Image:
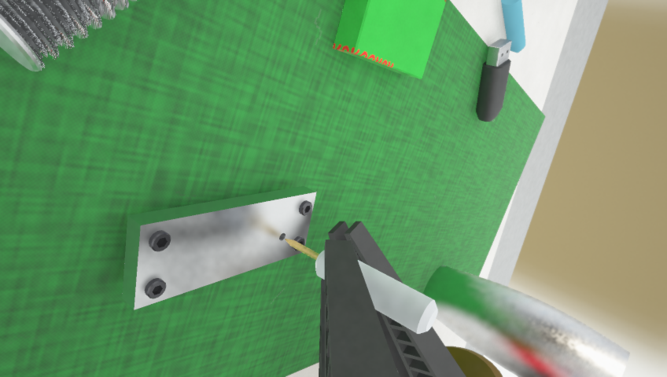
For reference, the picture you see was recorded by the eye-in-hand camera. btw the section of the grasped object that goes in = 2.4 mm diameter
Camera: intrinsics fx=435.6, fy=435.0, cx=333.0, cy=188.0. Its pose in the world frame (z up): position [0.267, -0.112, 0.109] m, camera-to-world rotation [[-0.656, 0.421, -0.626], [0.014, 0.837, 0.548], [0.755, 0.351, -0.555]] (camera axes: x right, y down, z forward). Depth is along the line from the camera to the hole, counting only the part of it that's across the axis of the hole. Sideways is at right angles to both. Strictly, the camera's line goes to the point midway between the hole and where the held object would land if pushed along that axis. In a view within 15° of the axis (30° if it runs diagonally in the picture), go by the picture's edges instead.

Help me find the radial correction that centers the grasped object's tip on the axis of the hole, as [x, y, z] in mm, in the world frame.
[0.2, -0.5, 0.0]
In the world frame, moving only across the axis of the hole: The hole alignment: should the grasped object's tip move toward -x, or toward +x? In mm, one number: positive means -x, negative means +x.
-0.2
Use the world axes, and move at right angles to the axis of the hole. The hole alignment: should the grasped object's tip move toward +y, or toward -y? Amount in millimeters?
0.5 mm -y
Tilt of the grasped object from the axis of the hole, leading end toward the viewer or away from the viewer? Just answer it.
toward
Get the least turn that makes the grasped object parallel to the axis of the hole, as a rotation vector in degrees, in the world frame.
[2, 3, 0]
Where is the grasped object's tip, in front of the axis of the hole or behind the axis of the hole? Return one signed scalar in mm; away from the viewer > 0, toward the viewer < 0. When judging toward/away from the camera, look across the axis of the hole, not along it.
+0.5
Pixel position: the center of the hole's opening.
(282,236)
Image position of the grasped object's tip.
(285,239)
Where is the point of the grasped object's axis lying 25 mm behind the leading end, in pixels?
(339,268)
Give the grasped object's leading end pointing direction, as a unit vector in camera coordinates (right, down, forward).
[-0.79, -0.35, 0.50]
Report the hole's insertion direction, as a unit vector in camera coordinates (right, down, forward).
[-0.75, -0.35, 0.55]
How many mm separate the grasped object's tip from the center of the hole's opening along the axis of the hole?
1.2 mm
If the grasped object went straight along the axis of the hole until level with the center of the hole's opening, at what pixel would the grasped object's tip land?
(282,237)
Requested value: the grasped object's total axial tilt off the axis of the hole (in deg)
4
